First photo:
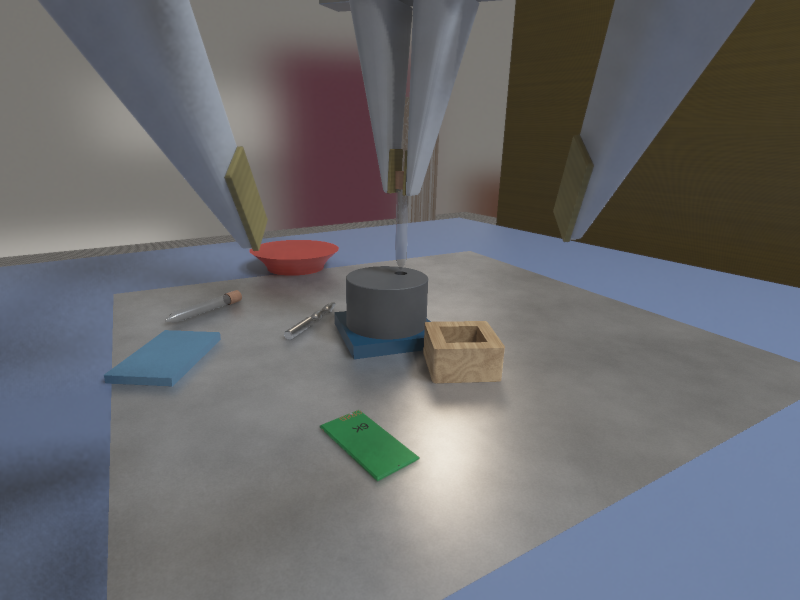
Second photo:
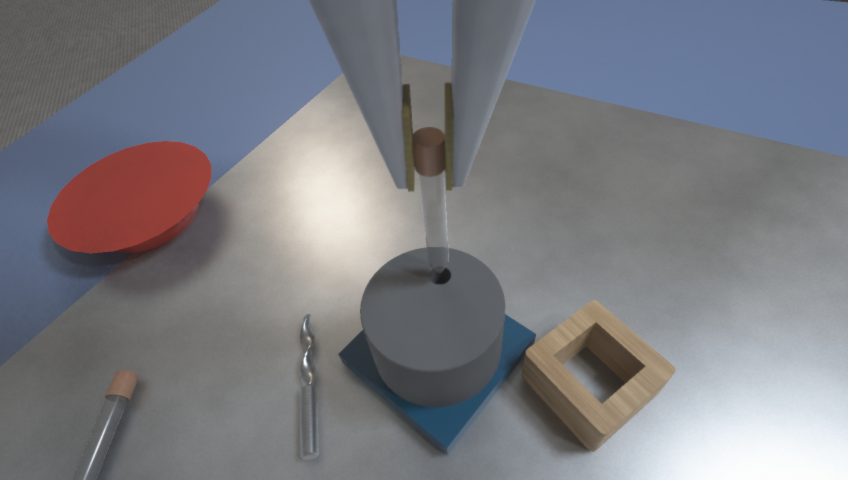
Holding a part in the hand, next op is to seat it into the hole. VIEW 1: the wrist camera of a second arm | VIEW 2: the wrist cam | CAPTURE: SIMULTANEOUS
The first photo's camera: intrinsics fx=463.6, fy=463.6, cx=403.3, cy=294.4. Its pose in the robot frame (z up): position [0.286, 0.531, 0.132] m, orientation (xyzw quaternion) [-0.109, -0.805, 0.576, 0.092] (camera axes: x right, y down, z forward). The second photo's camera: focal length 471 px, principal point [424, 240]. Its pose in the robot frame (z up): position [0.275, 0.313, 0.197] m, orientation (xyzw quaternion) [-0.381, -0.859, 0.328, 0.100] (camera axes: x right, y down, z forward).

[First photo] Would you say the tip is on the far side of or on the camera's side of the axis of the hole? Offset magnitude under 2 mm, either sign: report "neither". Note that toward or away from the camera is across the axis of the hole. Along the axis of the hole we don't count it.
neither
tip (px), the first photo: [400, 269]
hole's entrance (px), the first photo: [400, 273]
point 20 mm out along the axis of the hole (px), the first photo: [401, 245]
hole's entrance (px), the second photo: [440, 275]
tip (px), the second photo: [439, 271]
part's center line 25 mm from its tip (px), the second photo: [436, 229]
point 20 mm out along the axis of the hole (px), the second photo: [437, 243]
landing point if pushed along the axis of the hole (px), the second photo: [440, 275]
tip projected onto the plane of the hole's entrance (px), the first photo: [400, 273]
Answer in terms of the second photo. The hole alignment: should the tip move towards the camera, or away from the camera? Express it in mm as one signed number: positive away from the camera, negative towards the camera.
0
